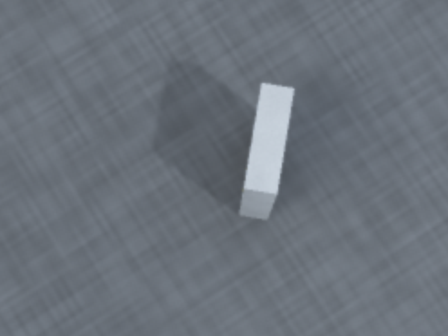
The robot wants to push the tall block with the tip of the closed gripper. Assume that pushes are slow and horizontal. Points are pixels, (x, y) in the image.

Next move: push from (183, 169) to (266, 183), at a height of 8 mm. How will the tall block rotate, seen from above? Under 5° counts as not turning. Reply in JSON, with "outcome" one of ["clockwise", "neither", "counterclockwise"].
{"outcome": "counterclockwise"}
